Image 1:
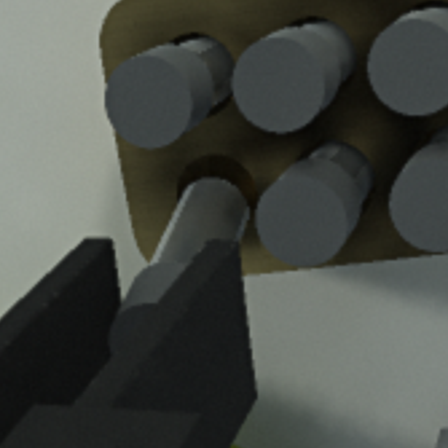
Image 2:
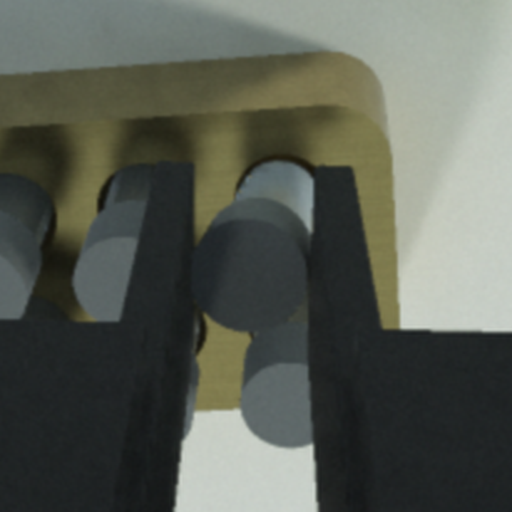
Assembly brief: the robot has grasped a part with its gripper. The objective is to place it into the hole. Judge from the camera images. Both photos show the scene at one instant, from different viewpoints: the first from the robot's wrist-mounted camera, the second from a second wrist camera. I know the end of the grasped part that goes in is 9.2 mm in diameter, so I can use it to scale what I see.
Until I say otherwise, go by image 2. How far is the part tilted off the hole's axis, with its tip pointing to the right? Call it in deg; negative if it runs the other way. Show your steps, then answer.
Tip at [279, 198]
30 mm back along its center line: [253, 262]
If it were straight, that would be at [272, 319]
The difference has a component of 21.8 px to the left
At about 10.37 px/mm, that's 21.8 / 10.37 = 2.1 mm
Its back end leans asin(2.1 / 30) = 4° that way, so its tip points to the right
=> 4

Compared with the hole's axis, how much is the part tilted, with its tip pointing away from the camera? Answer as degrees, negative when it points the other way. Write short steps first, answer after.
Tip at [279, 198]
30 mm back along its center line: [253, 262]
If it were straight, that would be at [272, 319]
The difference has a component of 53.7 px nearer to the camera
At about 9.21 px/mm, that's 53.7 / 9.21 = 5.8 mm
Its back end leans asin(5.8 / 30) = 11° that way, so its tip points further from the camera
=> 11

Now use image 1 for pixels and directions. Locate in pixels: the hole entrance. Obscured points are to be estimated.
[216, 196]

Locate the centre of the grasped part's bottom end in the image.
[215, 206]

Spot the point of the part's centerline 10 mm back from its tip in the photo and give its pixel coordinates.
[200, 241]

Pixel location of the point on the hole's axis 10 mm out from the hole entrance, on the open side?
[195, 214]

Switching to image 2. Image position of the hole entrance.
[282, 199]

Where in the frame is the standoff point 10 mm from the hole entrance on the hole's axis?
[280, 235]

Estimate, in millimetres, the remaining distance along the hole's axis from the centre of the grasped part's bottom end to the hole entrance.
2.0 mm

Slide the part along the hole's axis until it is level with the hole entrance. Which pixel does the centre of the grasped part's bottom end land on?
[279, 191]

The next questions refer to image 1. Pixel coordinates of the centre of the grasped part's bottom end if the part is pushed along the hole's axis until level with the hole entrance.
[219, 203]
